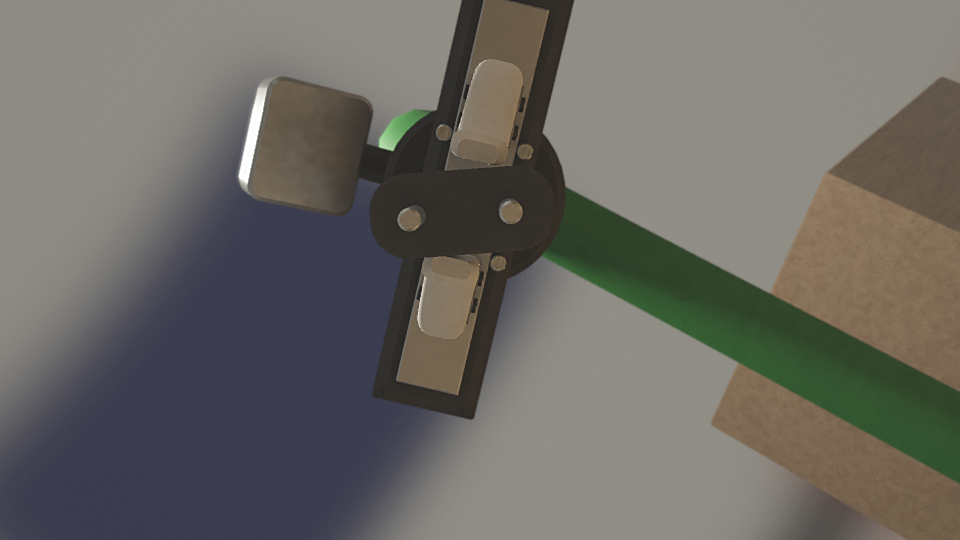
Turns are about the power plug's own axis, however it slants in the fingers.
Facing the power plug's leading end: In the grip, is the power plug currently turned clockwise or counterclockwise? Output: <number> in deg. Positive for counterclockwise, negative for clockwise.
17.4

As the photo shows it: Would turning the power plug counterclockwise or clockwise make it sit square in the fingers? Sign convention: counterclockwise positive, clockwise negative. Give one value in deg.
-17.4

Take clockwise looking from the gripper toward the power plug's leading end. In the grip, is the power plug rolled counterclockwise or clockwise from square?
clockwise
